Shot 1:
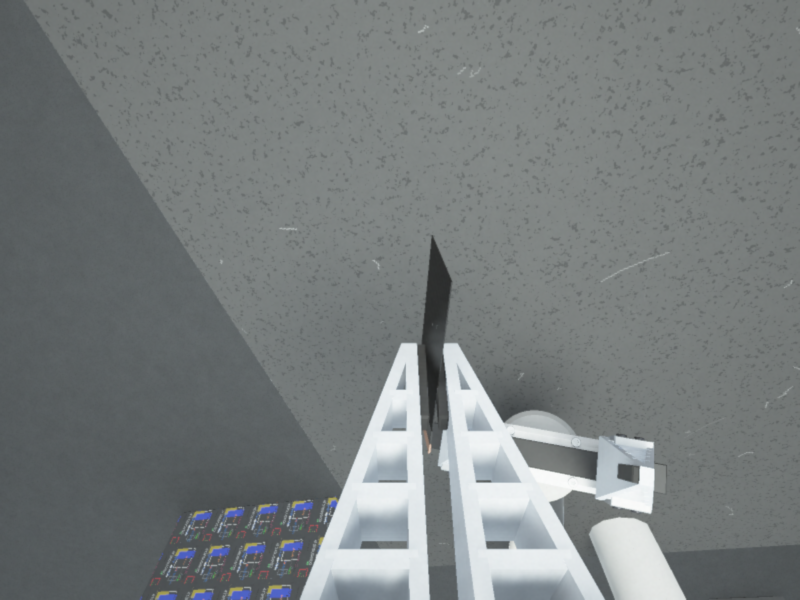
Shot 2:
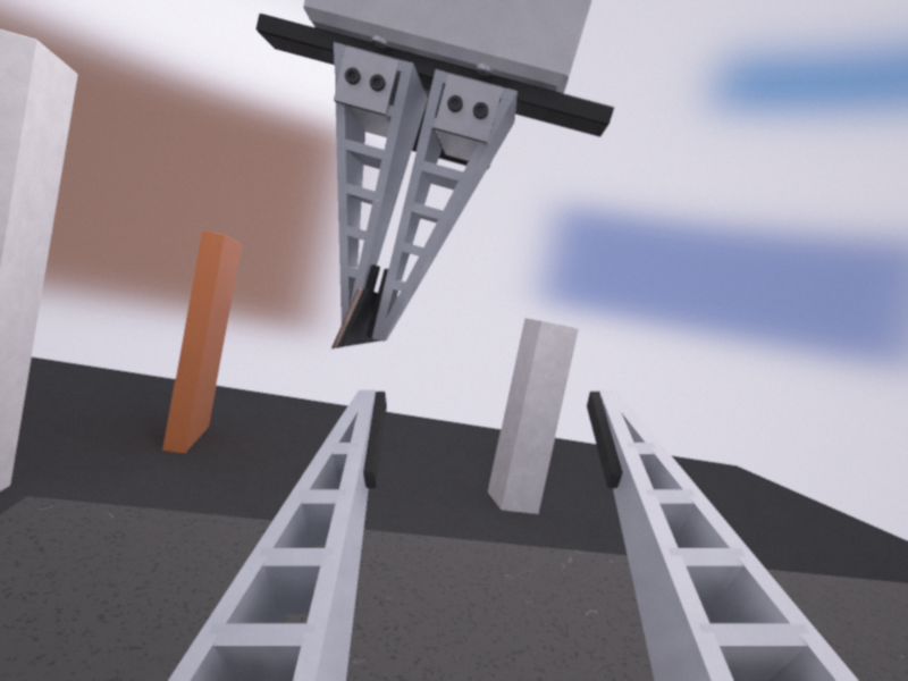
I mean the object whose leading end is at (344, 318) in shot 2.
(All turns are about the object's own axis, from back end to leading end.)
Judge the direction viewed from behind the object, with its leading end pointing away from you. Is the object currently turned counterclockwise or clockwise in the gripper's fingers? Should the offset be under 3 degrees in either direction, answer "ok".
counterclockwise
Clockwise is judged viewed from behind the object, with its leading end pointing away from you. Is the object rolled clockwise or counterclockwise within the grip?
counterclockwise
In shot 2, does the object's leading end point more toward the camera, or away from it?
toward
